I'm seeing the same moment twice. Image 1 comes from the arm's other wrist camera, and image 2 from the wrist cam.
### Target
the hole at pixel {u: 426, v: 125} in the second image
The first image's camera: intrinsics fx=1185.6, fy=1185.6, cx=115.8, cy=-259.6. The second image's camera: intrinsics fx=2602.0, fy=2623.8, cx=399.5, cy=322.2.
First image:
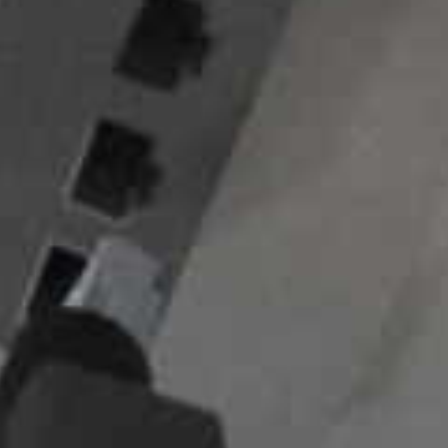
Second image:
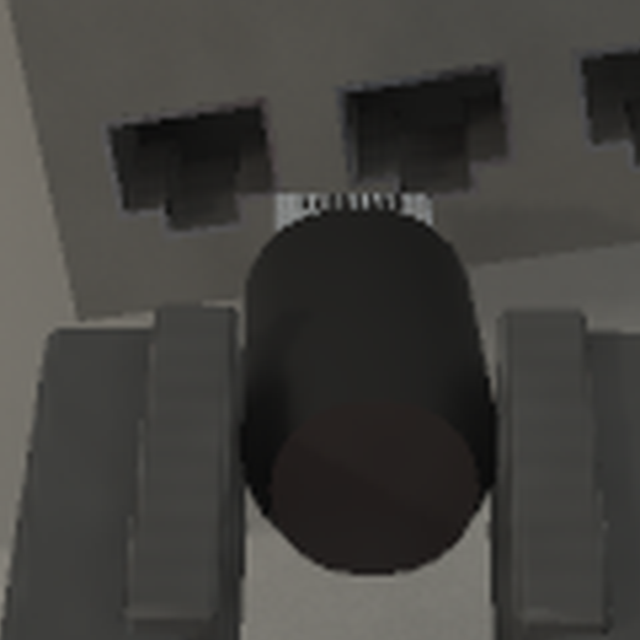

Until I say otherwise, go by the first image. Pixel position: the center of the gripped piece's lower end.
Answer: [111, 283]

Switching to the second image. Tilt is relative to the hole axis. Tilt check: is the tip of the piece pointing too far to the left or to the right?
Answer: left

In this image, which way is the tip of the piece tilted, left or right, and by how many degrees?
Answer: Left, 2 degrees

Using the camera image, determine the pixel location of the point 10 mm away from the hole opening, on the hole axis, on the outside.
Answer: [429, 171]

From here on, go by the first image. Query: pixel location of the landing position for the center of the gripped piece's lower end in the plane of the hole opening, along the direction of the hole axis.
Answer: [125, 227]

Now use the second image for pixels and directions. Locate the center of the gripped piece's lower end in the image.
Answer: [350, 234]

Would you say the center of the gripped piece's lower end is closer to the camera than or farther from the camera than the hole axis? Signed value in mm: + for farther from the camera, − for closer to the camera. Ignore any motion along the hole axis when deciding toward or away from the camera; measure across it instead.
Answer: 4.9

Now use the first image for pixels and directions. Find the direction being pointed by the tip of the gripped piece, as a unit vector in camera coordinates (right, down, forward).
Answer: [0.21, -0.17, 0.96]

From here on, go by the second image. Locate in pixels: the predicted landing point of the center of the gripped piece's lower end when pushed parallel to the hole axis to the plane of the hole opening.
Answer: [351, 184]

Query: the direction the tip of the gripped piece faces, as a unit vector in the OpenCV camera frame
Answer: [-0.05, -0.35, 0.93]

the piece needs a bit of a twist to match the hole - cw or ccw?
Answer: ccw

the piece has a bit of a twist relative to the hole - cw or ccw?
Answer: cw

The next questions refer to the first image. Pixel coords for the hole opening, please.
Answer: [111, 170]

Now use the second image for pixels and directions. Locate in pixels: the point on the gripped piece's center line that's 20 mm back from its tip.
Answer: [359, 329]

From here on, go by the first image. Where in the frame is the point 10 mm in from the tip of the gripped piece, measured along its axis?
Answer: [90, 341]

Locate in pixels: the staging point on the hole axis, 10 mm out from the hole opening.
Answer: [96, 222]

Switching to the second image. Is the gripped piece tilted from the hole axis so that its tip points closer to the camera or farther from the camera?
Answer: farther

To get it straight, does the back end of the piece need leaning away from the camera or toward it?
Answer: Away from the camera

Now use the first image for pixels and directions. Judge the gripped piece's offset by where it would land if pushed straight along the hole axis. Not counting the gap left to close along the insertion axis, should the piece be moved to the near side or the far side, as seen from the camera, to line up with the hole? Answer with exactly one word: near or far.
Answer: near

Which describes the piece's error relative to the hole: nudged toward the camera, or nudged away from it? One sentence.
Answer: It's nudged away from the camera.

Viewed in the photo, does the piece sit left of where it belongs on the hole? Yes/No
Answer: No

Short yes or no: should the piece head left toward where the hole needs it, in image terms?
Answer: Yes
